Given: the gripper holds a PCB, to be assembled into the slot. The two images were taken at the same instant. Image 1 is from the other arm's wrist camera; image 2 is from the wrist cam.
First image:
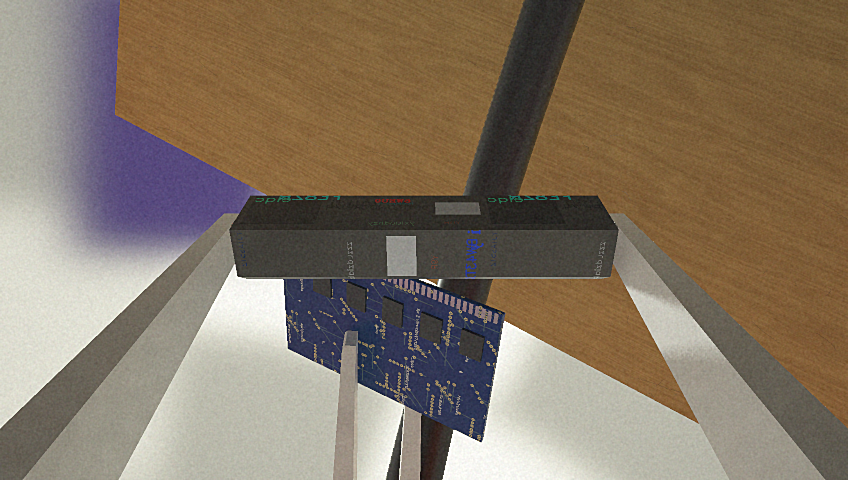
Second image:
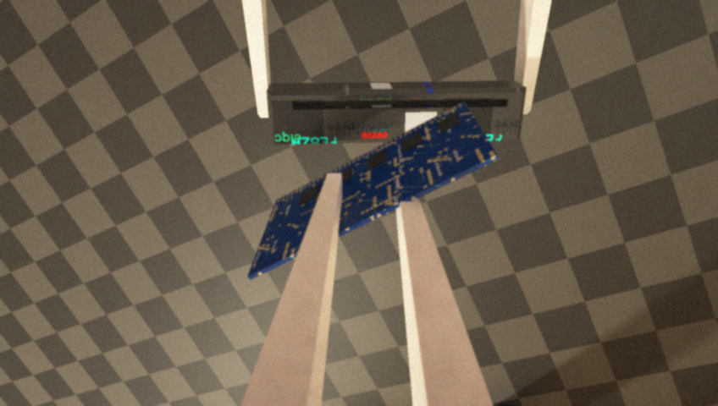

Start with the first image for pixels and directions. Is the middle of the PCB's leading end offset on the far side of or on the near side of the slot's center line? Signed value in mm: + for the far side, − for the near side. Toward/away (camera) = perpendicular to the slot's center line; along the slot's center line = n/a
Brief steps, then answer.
The first image: leading end at (383, 266), slot at (428, 271)
The second image: leading end at (366, 154), slot at (401, 104)
Let g be the gap along the axis, d the offset away from the first image's camera, and s the offset to the right in the first image
s ≈ -13.2 mm
In the first image it looks -1.3 mm out along the axis: 0.85 g - 0.52 d - 0.02 s = -1.3
In the second image it looks 10.0 mm out along the axis: 0.26 g + 0.82 d + 0.51 s = 10.0
Solving: g = 8.9 mm, d = 17.6 mm
Final answer: 17.6
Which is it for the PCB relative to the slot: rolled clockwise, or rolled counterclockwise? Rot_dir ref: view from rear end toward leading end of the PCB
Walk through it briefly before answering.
Across its leading end, its midline runs from (285, 229) to (498, 311)
Matched to the slot, that would run from (256, 259) to (508, 274)
So it's rolled about 30° counterclockwise
Final answer: Counterclockwise
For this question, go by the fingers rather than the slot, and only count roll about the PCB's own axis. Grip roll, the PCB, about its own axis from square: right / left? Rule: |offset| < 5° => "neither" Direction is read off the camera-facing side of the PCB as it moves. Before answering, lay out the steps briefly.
Across its leading end, its midline runs from (285, 229) to (498, 311)
Square in the fingers, that would run from (256, 259) to (508, 274)
So it's rolled about 30° left
Final answer: Left
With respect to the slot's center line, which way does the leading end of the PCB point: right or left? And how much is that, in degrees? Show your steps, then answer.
Leading end at (383, 266)
50 mm back along its center line: (378, 384)
If it were straight, that would be at (387, 388)
The difference has a component of 9.4 px left
At about 2.84 px/mm, that's 9.4 / 2.84 = 3.3 mm
Its rear end leans asin(3.3 / 50) = 4° that way, so its leading end points right
Final answer: Right, 4°
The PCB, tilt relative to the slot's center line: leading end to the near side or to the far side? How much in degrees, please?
Near side, 3°
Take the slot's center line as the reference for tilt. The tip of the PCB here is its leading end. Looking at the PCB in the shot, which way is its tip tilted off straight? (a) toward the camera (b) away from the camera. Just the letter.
a
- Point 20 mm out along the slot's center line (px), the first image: (428, 329)
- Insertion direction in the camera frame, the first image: [0.00, -0.88, -0.48]
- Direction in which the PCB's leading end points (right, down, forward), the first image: [0.07, -0.85, -0.52]
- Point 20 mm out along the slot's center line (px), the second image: (408, 117)
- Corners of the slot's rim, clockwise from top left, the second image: (293, 101), (507, 98), (506, 106), (293, 109)
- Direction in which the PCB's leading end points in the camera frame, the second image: [0.02, -0.45, 0.89]
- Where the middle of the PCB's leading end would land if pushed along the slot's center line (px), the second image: (365, 147)
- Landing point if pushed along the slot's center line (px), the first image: (382, 241)
